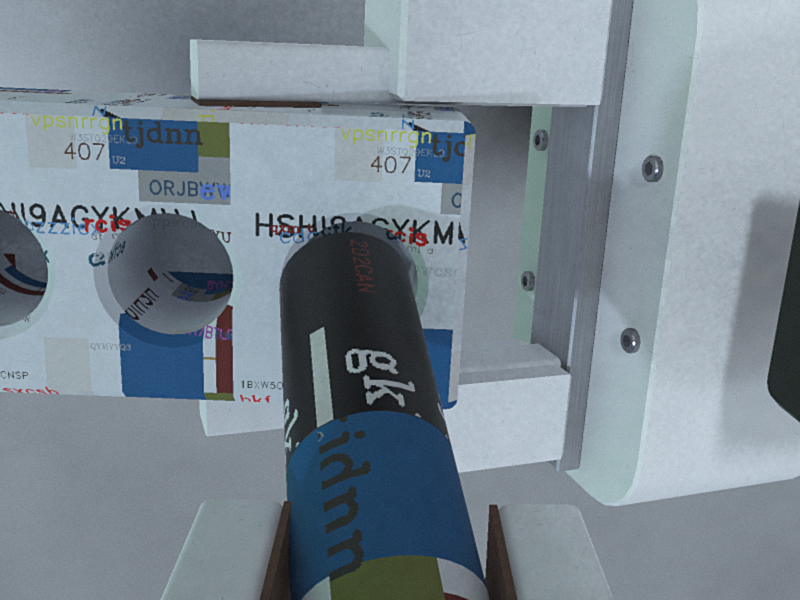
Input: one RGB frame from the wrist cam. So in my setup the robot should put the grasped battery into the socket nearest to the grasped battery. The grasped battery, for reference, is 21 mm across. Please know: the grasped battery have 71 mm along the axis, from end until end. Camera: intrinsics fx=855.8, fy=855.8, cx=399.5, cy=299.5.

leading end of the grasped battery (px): (344, 286)
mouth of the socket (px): (354, 285)
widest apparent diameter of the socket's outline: 127 px
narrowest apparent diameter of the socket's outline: 121 px
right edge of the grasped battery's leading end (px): (407, 291)
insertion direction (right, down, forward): [0.00, -0.29, 0.96]
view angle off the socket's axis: 16.3°
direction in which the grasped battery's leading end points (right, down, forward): [-0.13, -0.59, 0.79]
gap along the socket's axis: 8.1 mm
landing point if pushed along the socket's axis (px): (347, 272)
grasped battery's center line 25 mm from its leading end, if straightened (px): (333, 337)
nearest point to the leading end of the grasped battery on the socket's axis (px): (352, 299)
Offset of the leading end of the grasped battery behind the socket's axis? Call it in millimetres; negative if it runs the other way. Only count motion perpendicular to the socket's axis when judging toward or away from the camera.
-2.0
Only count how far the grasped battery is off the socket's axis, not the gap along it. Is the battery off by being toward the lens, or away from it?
Toward the lens, 2.0 mm.
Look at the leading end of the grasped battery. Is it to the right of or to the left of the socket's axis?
left
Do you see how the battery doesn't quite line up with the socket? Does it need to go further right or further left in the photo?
It needs to go further right.
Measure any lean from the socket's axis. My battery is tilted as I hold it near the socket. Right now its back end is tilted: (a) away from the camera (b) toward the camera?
a
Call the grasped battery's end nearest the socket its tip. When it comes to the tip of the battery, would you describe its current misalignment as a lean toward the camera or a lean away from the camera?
Toward
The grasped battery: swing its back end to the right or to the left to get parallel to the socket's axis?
left
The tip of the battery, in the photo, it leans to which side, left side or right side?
left
